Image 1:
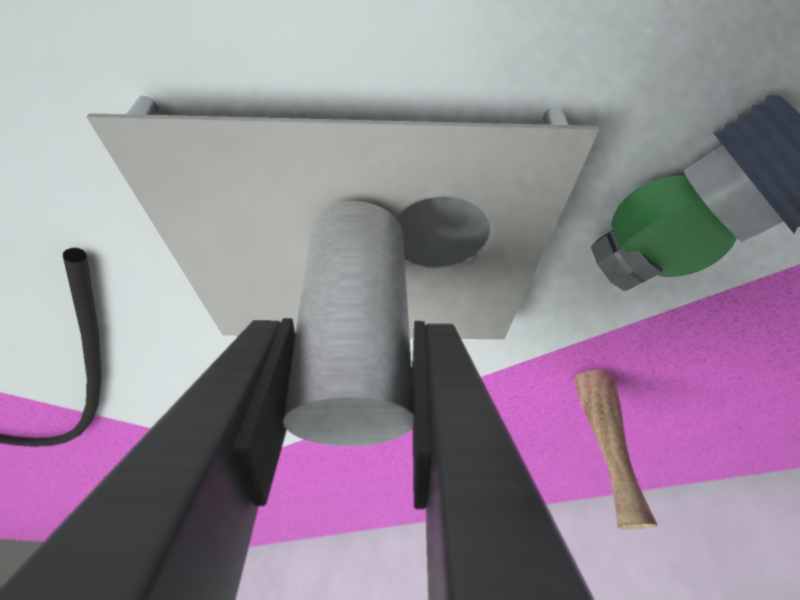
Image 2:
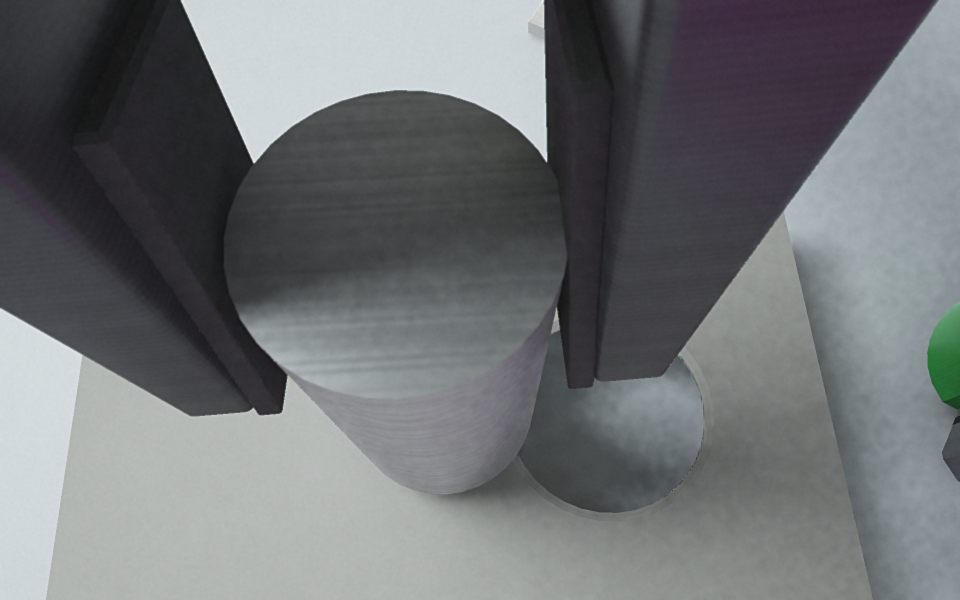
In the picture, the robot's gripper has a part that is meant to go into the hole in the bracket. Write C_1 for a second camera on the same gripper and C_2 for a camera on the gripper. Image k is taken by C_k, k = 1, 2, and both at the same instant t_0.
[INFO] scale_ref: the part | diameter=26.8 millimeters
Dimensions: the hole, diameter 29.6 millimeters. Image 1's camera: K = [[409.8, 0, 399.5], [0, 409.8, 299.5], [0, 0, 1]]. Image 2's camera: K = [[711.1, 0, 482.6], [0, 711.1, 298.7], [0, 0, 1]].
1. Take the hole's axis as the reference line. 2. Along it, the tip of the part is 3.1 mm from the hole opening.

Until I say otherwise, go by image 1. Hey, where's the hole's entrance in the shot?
(439,237)
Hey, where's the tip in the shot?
(356,238)
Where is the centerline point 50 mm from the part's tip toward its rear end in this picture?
(351,403)
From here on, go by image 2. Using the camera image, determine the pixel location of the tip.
(442,402)
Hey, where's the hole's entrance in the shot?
(606,410)
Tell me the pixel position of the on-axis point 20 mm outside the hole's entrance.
(623,377)
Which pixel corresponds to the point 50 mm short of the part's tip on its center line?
(403,256)
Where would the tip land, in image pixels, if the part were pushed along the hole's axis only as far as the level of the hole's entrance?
(445,406)
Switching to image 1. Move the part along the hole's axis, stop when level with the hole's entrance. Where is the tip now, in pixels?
(357,230)
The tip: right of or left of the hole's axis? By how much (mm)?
left, 24.3 mm
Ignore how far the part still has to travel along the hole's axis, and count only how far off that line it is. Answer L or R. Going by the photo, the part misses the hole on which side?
L
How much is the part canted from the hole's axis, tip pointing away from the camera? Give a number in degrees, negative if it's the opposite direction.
1
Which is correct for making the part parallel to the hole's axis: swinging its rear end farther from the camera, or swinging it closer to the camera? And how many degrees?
farther, 1 deg
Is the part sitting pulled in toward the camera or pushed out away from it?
Pulled in toward the camera, 2.7 mm.
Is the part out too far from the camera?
No
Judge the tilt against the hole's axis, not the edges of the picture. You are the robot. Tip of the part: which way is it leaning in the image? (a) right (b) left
b
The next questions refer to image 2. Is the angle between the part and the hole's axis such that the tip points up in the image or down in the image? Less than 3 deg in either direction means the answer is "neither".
neither
